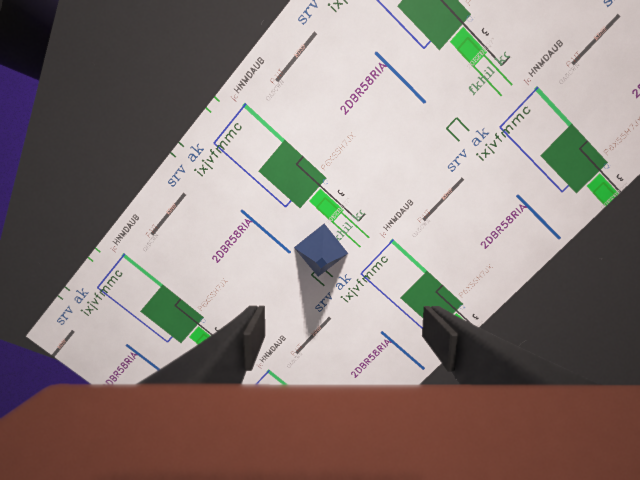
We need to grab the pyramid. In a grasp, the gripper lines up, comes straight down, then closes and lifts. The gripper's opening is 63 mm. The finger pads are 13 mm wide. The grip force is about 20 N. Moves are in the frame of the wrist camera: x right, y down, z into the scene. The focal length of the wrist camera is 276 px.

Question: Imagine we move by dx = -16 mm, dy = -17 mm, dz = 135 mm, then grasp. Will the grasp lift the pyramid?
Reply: Yes.
